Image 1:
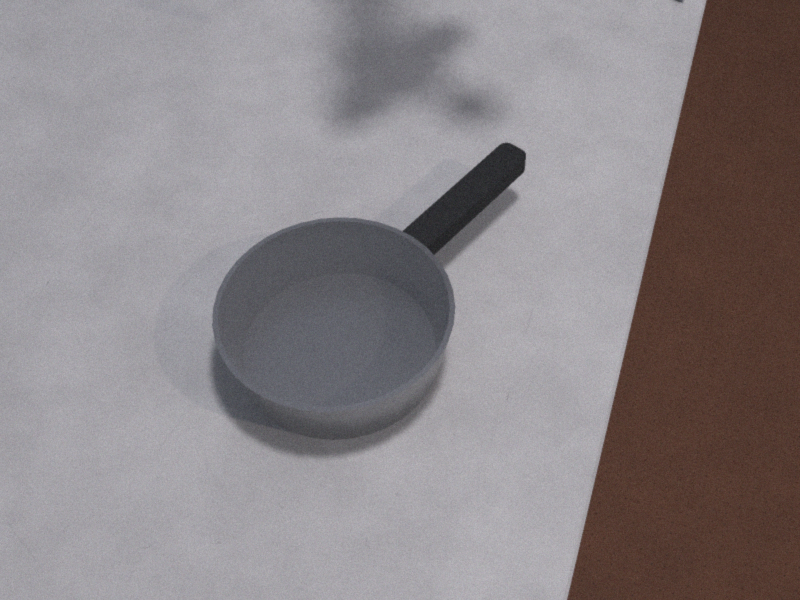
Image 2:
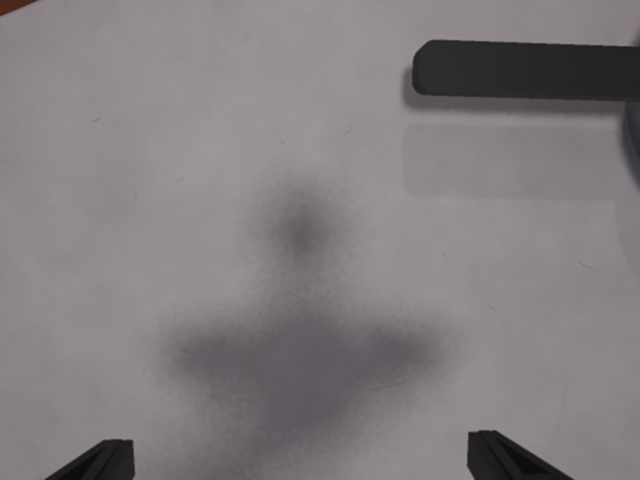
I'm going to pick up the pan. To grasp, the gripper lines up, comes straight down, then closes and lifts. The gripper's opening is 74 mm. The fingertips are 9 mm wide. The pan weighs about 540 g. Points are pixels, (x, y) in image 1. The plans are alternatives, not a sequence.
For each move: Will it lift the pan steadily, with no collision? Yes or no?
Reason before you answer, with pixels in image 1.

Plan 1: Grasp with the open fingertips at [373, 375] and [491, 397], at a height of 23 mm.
Way in: clear.
The fingers overlap it by 25 mm from their tips.
Width at the pads: 12 mm
Once gripped, the pads press on it about 25° from head-on.
Weight: about 540 g
Center of mass: [345, 329], 71 mm horizontally from the middle of where it's gripped
That's more twist than the pads can resist.
Answer: No

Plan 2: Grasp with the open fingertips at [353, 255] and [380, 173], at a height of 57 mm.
Way in: clear.
Between the pads: nothing. They close 9 mm short of it.
Answer: No
